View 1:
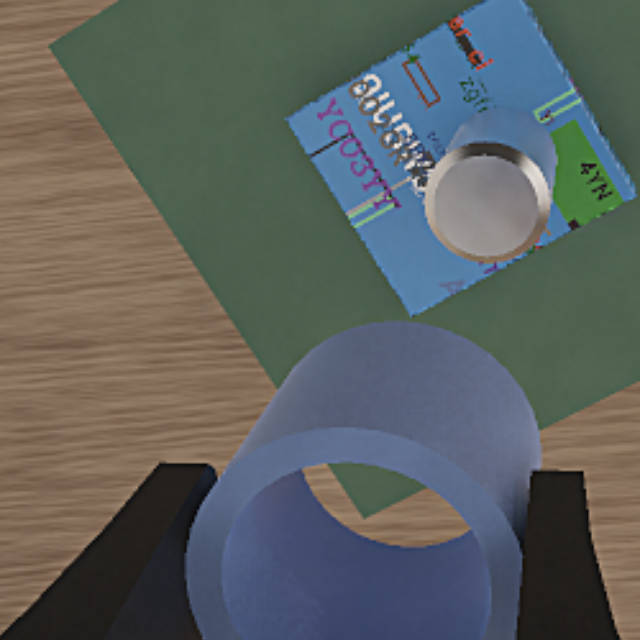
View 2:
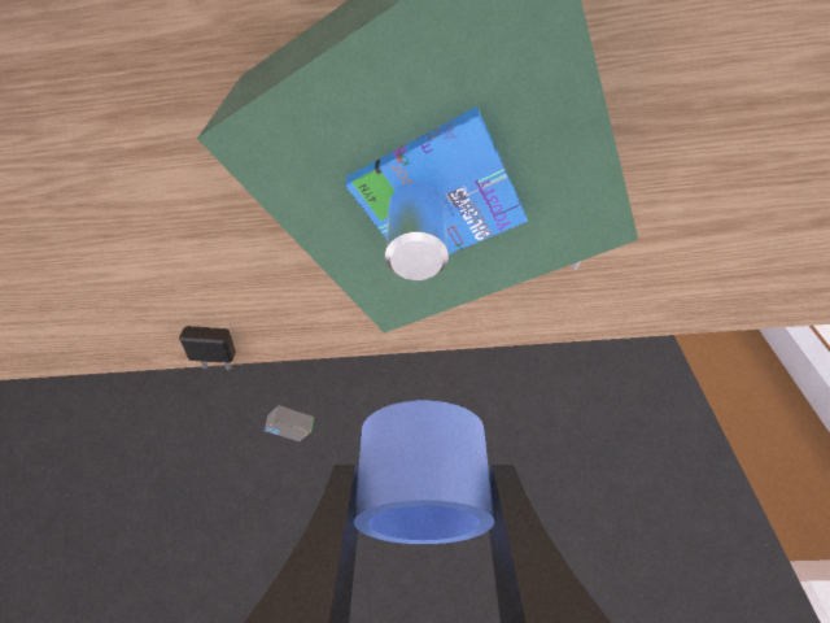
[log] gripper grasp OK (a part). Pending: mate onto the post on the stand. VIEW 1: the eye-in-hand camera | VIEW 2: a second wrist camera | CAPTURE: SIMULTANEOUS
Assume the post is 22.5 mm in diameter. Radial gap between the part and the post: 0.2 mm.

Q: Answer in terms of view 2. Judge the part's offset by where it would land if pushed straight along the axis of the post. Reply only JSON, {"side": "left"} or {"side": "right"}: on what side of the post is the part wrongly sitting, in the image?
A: {"side": "right"}

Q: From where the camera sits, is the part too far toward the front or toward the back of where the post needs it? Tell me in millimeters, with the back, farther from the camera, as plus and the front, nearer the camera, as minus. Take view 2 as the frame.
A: -5.5 mm

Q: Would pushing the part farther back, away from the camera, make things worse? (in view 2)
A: No
